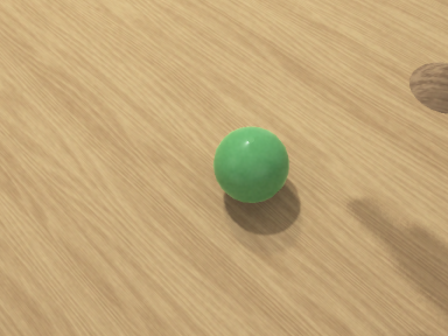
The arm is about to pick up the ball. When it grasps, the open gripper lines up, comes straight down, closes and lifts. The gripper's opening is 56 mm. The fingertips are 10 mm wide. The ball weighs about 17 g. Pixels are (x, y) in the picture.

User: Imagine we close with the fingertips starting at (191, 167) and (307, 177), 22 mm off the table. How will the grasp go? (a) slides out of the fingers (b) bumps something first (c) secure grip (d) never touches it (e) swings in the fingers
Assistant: c
